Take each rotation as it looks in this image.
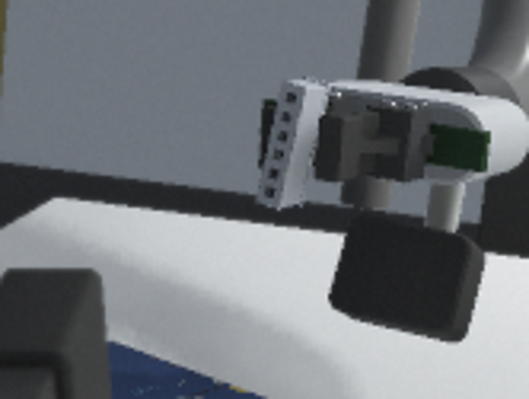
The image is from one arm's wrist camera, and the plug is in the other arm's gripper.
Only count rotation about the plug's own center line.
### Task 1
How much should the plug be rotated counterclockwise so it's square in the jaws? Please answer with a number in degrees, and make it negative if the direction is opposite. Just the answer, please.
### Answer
+8
